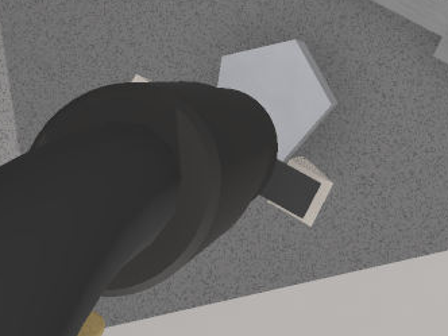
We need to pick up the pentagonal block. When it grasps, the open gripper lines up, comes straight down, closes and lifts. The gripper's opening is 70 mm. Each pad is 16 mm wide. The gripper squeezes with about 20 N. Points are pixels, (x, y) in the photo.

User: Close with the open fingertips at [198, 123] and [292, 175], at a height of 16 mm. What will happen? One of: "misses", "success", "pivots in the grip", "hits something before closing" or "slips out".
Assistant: success
